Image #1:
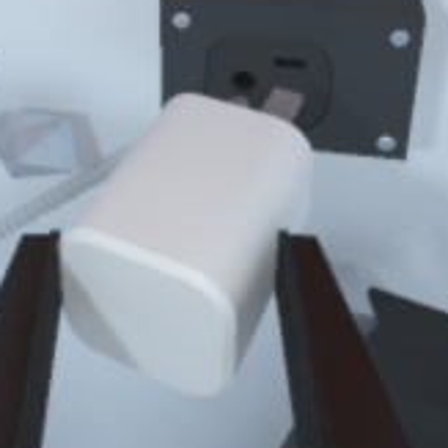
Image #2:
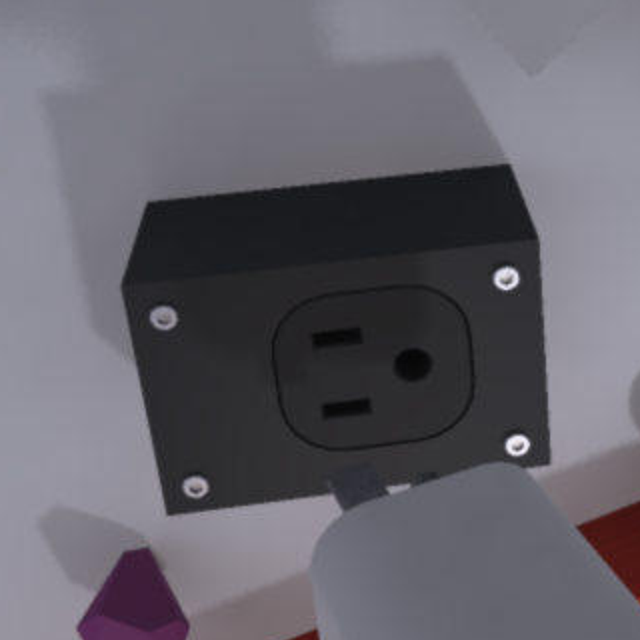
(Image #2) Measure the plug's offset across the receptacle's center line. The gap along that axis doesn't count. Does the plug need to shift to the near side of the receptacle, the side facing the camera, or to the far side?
near

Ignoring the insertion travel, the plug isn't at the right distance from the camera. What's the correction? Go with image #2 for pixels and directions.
Bring it closer to the camera.

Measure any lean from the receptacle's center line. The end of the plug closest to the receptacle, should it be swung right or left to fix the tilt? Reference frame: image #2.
It should be swung right.
